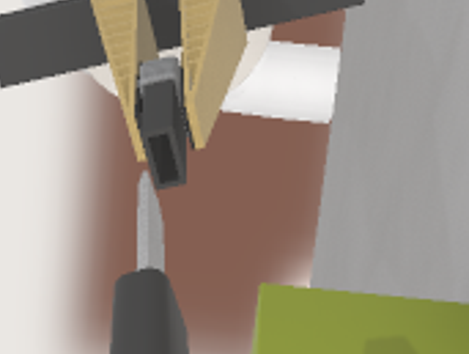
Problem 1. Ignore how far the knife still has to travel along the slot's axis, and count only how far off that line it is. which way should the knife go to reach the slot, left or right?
right
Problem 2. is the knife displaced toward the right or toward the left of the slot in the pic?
toward the left
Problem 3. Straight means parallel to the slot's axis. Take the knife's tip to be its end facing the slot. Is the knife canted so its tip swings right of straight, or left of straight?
Left
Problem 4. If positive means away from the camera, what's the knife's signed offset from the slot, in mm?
-8.6 mm
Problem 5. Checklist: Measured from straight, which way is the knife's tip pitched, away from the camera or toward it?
The tip is pitched 4° away from the camera.
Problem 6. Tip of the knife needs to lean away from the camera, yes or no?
No
